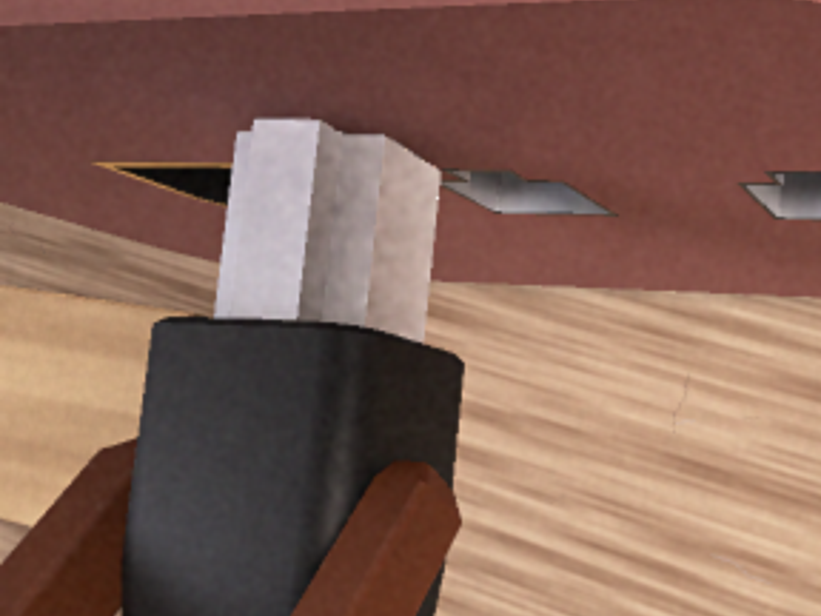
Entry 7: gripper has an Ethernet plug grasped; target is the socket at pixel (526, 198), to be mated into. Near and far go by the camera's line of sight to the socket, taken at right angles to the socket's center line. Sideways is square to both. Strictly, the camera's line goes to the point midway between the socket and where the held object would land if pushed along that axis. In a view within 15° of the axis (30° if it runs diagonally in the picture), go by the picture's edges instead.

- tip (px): (343, 150)
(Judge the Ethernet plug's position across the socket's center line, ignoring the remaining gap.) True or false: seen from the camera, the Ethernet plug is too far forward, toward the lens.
True
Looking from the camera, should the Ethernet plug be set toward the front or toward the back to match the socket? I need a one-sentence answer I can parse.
It should be set toward the back.
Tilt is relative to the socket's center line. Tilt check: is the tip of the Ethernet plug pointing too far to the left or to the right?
left
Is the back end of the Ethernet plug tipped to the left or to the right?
right
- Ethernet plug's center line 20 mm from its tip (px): (315, 402)
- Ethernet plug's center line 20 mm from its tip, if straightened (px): (305, 402)
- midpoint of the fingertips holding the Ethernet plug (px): (299, 465)
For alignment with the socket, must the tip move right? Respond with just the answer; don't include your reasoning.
yes
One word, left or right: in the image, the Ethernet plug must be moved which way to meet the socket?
right
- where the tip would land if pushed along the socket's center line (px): (344, 145)
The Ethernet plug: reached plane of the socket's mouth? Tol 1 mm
yes
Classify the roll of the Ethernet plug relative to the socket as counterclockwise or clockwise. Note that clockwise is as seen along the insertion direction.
clockwise
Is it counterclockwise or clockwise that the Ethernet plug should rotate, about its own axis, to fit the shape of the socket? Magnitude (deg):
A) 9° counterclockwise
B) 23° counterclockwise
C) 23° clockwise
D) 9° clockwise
A
